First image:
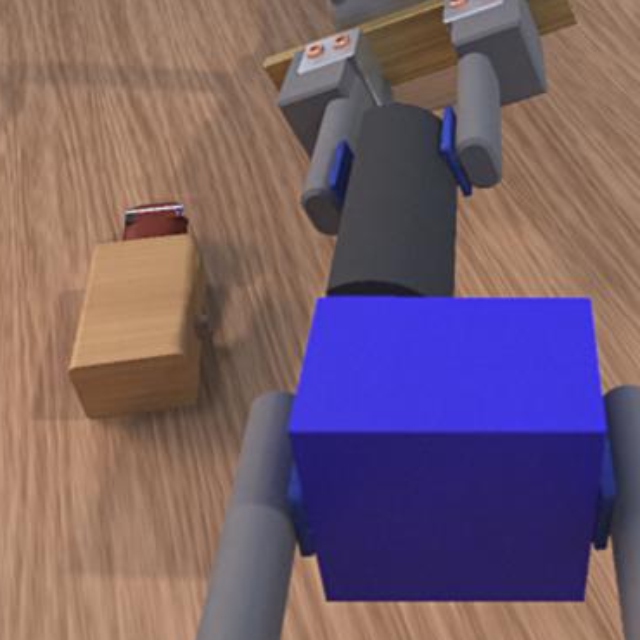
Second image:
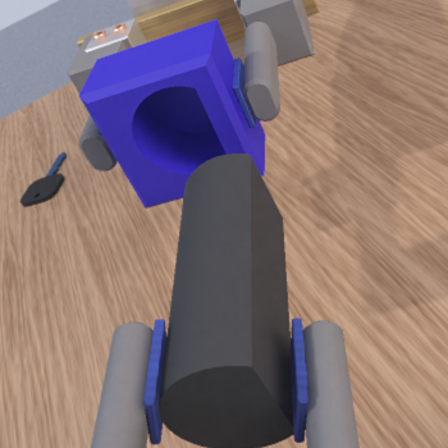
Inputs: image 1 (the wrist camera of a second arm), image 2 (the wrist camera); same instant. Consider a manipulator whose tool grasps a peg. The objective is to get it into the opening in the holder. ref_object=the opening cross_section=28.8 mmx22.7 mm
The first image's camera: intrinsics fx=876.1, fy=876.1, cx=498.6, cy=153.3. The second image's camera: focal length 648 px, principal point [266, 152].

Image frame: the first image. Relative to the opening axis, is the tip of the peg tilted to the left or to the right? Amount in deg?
1 degree right

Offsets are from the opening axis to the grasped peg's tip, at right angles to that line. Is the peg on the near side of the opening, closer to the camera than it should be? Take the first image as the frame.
No

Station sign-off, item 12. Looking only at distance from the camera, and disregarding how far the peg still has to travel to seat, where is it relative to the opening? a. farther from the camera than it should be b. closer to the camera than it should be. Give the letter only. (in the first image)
a

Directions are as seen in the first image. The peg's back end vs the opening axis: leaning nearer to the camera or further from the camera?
further

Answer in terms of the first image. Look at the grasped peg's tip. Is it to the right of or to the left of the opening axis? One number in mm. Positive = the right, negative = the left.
-10
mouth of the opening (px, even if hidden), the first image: [433, 373]
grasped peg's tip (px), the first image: [375, 338]
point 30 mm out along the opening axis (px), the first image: [443, 242]
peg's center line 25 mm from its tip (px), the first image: [386, 249]
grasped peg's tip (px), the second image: [238, 196]
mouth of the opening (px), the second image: [183, 132]
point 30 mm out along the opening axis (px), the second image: [169, 200]
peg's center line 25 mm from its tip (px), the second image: [237, 268]
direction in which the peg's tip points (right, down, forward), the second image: [-0.02, -0.60, 0.80]
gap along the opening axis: 18 mm
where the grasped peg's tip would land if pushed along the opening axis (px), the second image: [241, 156]
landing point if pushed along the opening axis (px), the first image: [362, 424]

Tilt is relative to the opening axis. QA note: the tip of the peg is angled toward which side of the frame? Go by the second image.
Left

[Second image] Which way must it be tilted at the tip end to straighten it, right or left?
right
